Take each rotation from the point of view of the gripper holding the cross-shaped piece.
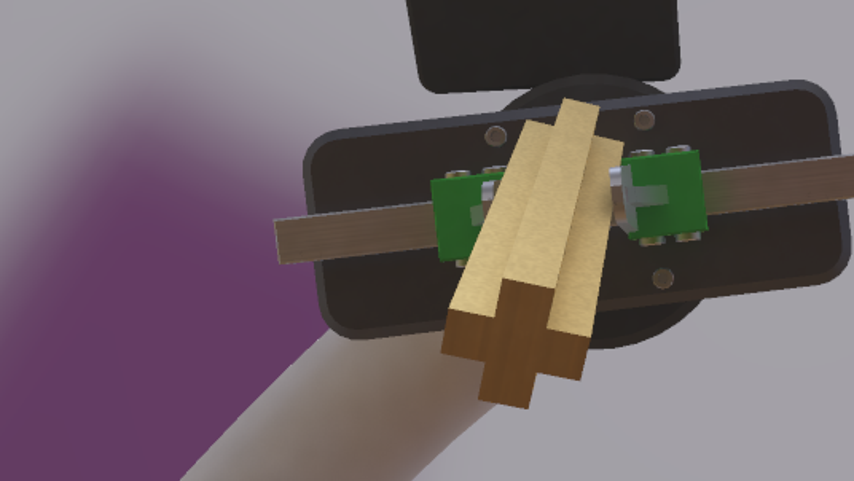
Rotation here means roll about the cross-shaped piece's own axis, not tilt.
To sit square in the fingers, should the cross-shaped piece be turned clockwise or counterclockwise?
Clockwise
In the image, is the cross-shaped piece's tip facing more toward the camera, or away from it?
Toward
